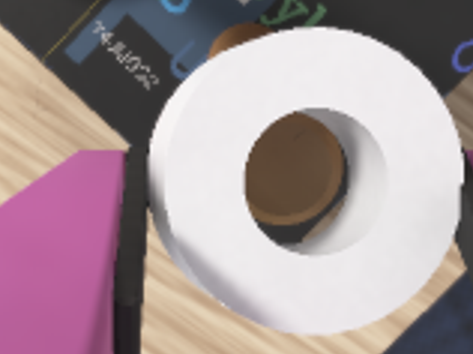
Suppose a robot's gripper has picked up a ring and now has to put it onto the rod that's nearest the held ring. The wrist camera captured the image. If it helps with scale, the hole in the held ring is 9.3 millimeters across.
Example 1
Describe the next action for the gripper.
Swing the ring's rear end 8 deg to the left and 11 deg toward the bottom of the picture, pivoting on its leading end. Then push it straight on.

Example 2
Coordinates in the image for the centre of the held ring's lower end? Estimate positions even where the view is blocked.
[283, 178]

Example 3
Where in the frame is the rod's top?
[284, 169]

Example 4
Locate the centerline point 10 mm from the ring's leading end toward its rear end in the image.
[316, 182]

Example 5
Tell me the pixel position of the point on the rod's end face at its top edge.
[284, 122]

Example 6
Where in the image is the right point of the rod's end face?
[331, 169]

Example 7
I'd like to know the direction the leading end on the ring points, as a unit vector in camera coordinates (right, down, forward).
[-0.14, -0.06, 0.99]

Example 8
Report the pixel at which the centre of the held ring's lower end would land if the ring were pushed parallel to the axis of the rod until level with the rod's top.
[281, 171]
